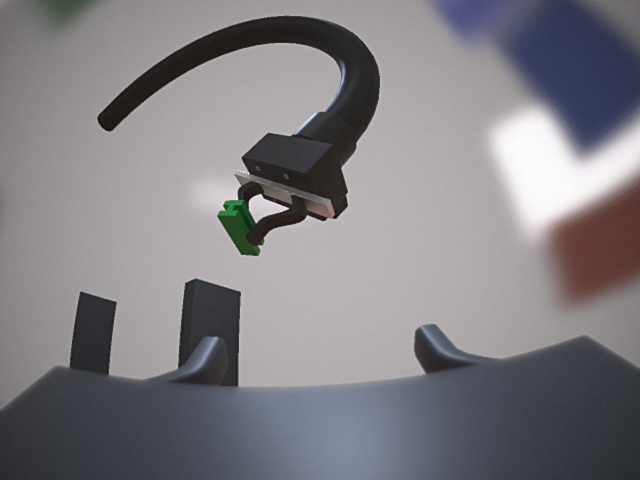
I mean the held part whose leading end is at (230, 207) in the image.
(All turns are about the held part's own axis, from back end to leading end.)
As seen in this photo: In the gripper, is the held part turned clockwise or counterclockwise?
Counterclockwise
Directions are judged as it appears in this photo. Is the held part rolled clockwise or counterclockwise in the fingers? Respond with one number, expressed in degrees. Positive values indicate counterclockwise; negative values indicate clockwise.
24
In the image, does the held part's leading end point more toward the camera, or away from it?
Toward
